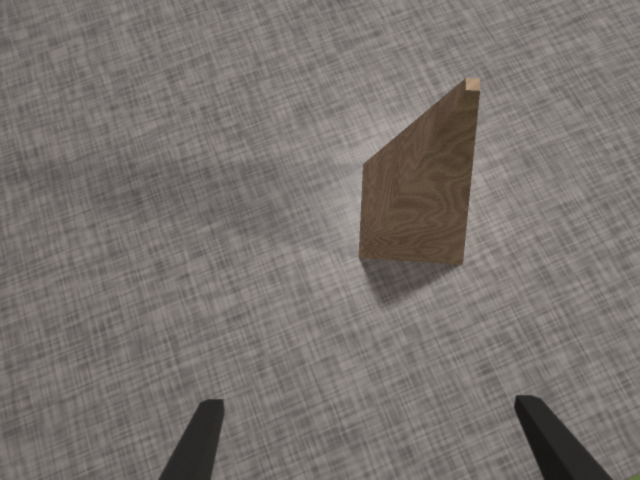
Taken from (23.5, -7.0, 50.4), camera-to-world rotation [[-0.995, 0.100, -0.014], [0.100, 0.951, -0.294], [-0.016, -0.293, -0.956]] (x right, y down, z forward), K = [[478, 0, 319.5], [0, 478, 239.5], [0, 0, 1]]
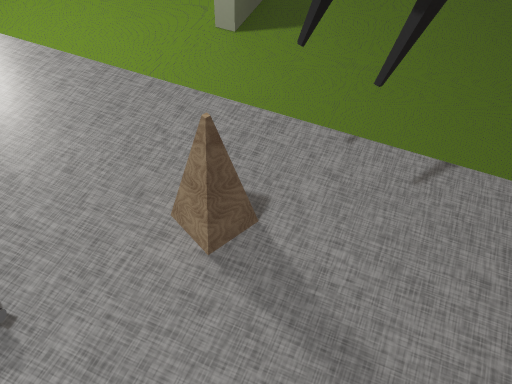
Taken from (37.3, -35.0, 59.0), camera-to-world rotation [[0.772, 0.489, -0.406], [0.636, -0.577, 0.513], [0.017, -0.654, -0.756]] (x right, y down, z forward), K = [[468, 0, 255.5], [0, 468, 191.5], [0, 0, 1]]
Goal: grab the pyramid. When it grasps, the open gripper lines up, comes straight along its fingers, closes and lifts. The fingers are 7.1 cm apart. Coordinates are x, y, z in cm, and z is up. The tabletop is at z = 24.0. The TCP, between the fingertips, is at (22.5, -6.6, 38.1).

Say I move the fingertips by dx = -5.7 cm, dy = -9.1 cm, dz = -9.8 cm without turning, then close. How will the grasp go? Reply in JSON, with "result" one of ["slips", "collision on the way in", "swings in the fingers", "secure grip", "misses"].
{"result": "secure grip"}

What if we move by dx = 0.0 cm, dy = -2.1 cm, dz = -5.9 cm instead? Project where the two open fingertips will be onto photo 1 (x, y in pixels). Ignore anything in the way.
(254, 340) and (443, 338)

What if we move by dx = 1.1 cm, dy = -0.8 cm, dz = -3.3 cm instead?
(209, 379) and (434, 376)
